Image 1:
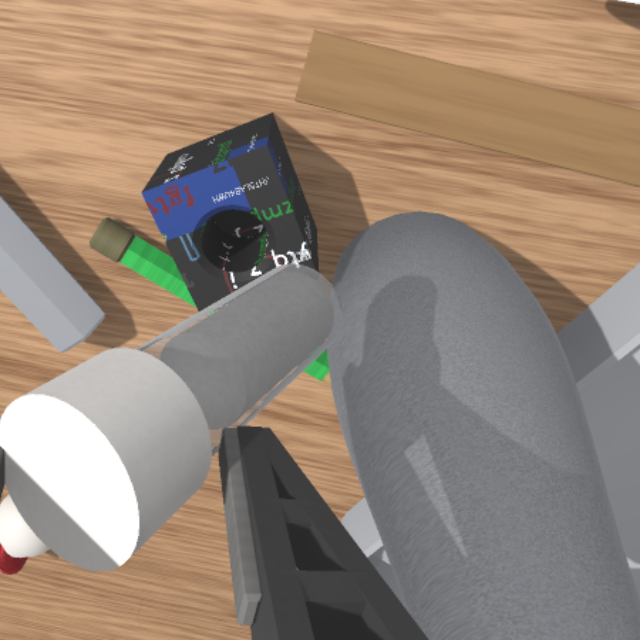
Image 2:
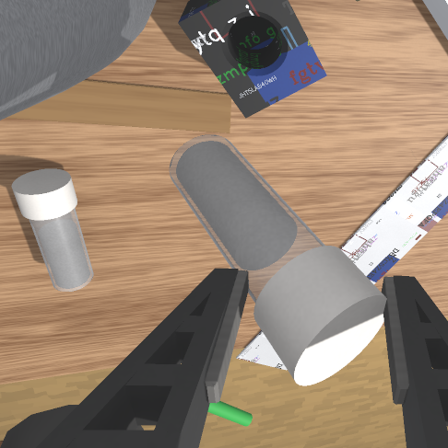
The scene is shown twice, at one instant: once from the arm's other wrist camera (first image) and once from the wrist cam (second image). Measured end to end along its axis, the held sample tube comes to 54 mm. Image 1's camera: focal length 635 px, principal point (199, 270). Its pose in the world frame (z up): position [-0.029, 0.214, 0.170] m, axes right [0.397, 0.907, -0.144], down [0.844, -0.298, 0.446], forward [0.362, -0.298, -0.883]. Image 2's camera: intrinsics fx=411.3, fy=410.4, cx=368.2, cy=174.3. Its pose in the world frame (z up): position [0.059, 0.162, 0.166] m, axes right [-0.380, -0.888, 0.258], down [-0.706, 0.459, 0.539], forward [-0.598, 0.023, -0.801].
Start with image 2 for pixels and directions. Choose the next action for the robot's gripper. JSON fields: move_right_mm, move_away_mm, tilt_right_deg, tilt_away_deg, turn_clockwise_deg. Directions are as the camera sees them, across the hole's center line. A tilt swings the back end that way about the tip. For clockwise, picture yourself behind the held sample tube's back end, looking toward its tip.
{"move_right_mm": 12.8, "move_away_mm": -14.2, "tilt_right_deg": -26, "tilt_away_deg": -3, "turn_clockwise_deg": 0}
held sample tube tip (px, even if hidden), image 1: (300, 307)
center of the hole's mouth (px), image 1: (233, 244)
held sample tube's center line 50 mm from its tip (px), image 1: (88, 464)
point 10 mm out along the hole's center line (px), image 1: (229, 262)
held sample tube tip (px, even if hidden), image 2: (202, 161)
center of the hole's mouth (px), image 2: (255, 44)
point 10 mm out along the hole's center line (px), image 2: (256, 54)
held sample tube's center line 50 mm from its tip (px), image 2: (331, 323)
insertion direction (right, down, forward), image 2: [-0.26, -0.54, 0.80]
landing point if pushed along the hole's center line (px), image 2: (212, 84)
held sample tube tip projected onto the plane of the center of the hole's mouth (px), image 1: (300, 202)
